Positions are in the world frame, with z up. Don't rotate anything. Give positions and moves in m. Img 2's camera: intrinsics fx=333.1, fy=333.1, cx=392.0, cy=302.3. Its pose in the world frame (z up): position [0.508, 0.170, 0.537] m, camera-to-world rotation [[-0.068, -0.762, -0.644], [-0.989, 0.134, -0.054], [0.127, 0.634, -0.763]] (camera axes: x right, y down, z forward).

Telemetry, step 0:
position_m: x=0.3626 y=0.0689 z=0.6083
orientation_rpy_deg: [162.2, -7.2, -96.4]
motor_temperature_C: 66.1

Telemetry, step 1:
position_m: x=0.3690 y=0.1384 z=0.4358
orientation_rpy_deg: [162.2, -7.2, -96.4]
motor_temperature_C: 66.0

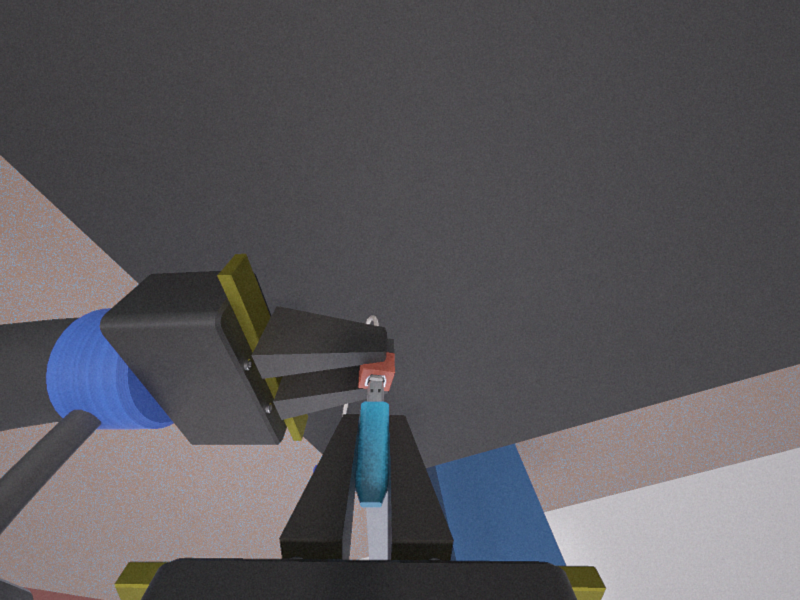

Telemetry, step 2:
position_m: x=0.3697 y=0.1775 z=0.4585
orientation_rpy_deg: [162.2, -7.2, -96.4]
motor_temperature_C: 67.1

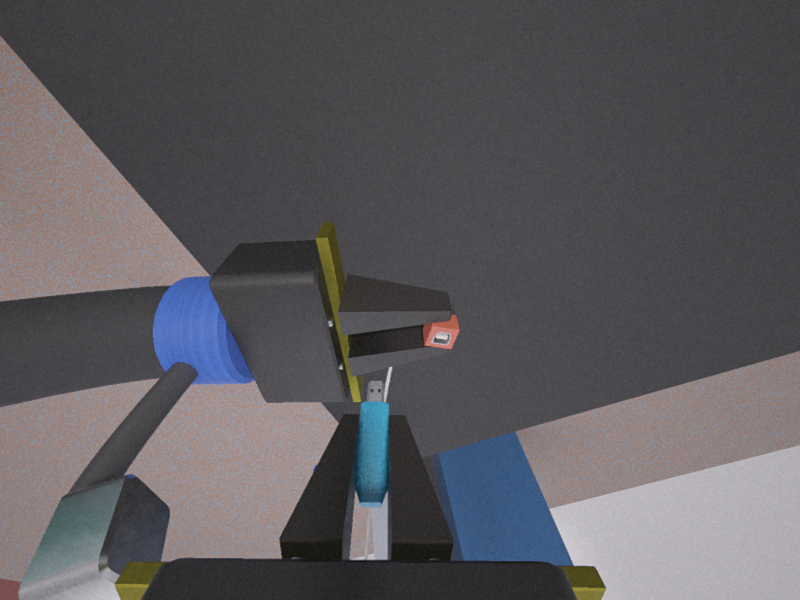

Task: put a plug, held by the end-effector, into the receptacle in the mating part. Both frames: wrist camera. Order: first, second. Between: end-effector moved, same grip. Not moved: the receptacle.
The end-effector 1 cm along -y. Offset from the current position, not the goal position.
x=0.0000 y=-0.0100 z=0.0000

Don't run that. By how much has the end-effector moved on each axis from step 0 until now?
x=0.0071 y=0.1086 z=-0.1498

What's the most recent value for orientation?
[162.2, -7.2, -96.4]
